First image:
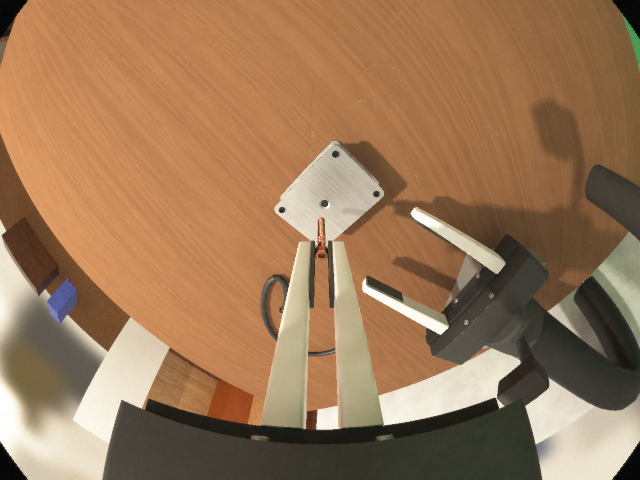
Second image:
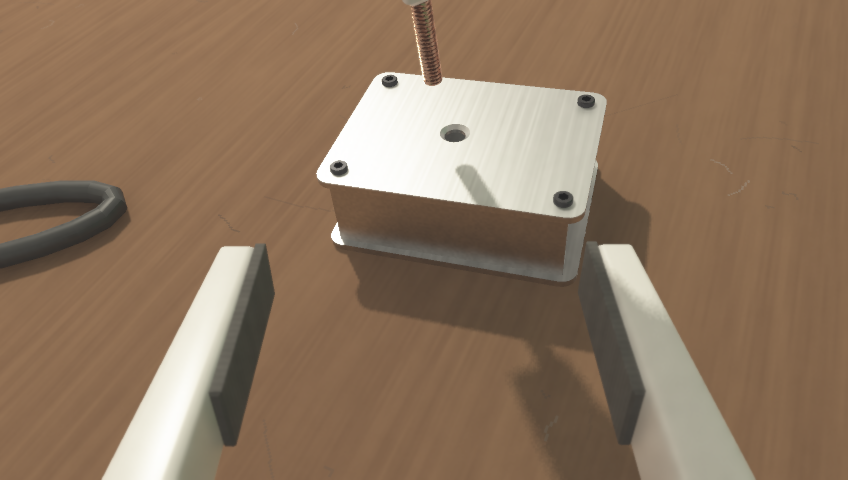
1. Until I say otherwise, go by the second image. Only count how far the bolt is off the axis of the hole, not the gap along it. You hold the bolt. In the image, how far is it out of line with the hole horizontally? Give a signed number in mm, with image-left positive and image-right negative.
+4.8 mm
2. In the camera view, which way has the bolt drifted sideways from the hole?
To the left
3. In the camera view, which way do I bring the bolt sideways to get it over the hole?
To the right
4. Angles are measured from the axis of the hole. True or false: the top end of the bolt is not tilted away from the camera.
True
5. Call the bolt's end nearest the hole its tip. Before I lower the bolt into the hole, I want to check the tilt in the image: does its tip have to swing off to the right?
No
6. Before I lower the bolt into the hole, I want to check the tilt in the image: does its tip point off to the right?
Yes
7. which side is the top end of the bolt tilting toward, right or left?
left
